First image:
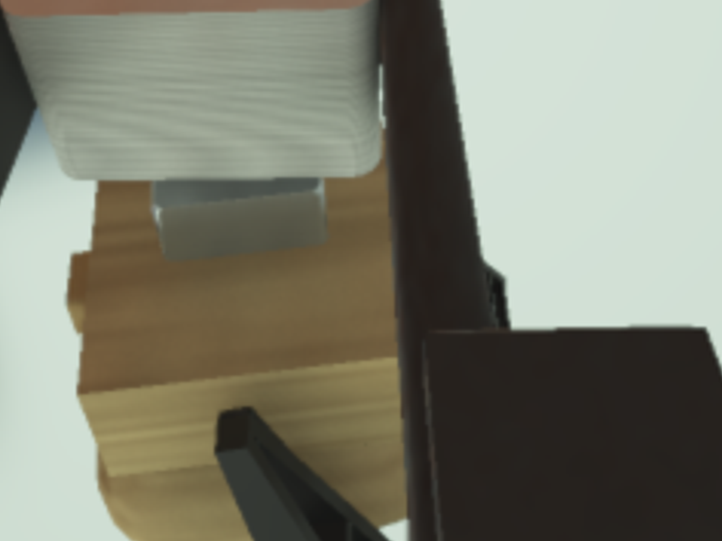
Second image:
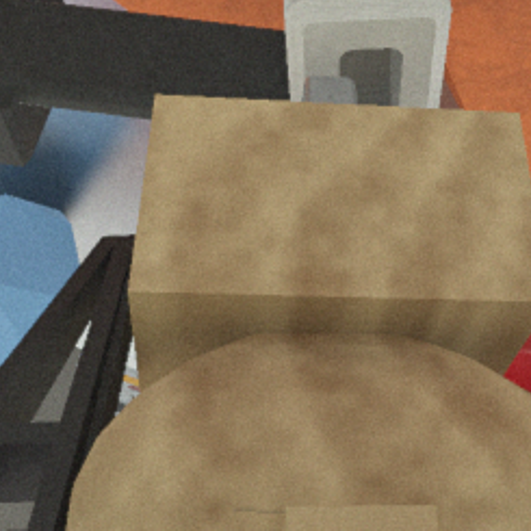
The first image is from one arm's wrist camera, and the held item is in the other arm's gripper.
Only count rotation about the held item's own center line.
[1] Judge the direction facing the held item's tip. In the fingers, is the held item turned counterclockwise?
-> yes
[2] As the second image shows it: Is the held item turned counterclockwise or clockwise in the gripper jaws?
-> clockwise
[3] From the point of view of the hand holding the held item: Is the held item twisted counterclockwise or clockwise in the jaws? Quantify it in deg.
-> 7° clockwise
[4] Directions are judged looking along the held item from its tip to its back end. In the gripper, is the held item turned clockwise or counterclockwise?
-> counterclockwise
